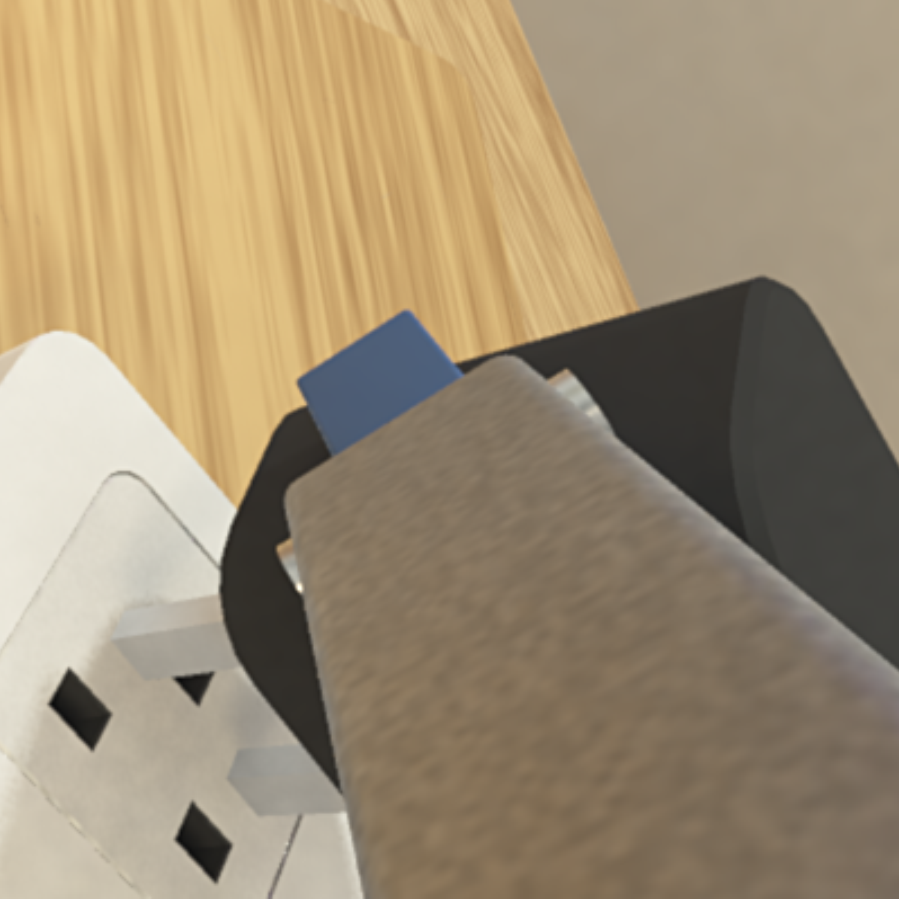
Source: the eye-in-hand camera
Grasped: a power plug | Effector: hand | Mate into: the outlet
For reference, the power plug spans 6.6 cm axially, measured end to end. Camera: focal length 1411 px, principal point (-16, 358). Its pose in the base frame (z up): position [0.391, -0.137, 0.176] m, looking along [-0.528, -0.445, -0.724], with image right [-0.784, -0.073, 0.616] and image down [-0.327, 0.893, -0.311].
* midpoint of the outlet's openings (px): (175, 710)
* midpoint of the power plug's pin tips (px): (217, 649)
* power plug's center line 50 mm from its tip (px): (670, 582)
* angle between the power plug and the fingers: 57.3 degrees
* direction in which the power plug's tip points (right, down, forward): [-0.68, 0.26, 0.69]
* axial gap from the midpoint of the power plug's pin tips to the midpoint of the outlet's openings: 7 mm
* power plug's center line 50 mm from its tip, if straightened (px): (645, 555)
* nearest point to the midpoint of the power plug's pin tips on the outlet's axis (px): (223, 701)
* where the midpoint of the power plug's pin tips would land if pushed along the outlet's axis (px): (170, 659)
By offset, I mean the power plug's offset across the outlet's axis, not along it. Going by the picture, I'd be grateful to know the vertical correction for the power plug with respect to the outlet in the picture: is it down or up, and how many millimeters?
Down, 6 mm
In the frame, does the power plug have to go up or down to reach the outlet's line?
It has to go down in the frame.
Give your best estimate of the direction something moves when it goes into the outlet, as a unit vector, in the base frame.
[0.00, 0.00, -1.00]
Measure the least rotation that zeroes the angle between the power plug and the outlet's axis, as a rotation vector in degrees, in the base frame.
[1, 5, 0]
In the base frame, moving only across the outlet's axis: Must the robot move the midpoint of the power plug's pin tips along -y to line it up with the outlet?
no
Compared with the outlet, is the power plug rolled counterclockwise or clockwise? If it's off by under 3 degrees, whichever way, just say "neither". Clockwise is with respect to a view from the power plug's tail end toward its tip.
neither
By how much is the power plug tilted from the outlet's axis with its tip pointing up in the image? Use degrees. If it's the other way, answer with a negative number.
+2.9
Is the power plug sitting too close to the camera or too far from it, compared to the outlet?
Too far
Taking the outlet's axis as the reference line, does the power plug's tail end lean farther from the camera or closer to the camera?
farther
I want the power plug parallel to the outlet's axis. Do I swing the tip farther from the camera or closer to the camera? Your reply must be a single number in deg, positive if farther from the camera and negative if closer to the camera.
+3.9
